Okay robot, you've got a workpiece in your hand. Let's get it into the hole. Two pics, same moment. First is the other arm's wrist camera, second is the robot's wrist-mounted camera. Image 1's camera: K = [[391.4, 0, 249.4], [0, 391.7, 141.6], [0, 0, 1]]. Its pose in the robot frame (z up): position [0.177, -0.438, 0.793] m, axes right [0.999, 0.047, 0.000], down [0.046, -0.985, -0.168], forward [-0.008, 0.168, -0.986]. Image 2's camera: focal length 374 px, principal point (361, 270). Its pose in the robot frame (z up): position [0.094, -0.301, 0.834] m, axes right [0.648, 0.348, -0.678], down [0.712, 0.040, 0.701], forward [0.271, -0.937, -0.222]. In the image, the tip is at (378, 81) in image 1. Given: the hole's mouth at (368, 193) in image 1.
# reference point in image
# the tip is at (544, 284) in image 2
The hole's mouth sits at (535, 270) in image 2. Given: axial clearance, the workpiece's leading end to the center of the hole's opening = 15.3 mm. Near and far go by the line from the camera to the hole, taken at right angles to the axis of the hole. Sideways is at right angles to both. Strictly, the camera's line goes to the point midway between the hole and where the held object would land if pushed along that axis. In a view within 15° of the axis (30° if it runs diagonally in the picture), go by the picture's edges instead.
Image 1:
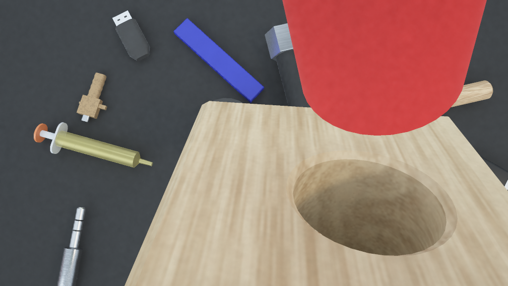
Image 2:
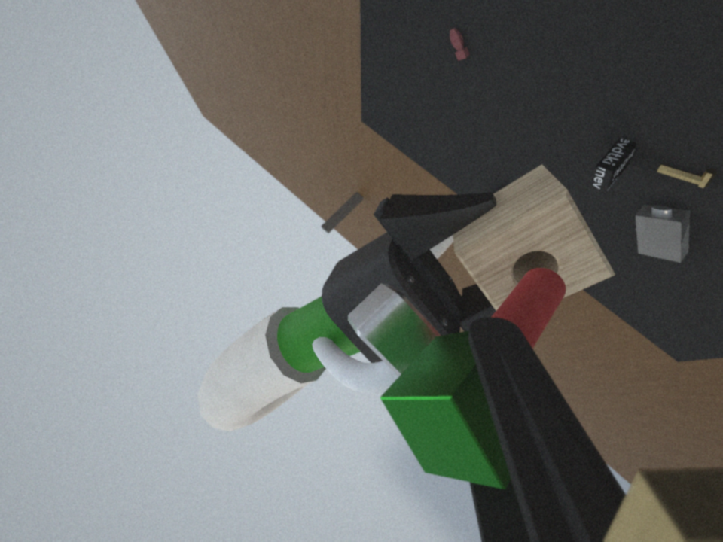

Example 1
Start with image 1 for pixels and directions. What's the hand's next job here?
Tilt the workpiece's back end 7 degrees to the right and 29 degrees away from the viewer, pivoting on its tip. Move the workpiece 2 mm to the right. Then guide it straight in.
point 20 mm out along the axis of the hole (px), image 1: (403, 44)
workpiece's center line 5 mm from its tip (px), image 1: (378, 48)
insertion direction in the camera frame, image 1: [-0.04, 0.86, 0.51]
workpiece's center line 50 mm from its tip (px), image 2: (497, 352)
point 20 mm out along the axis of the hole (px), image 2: (546, 294)
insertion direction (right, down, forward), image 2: [0.17, -0.48, 0.86]
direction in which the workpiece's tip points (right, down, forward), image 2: [0.63, -0.44, 0.64]
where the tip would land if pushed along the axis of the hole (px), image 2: (536, 267)
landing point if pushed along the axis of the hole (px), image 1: (355, 187)
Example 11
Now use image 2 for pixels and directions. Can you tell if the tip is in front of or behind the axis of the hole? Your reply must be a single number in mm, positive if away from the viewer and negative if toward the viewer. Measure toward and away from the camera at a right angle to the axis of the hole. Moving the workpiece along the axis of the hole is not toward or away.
-2
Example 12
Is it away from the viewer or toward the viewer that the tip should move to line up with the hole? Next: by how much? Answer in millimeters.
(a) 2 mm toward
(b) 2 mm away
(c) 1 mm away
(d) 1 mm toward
b
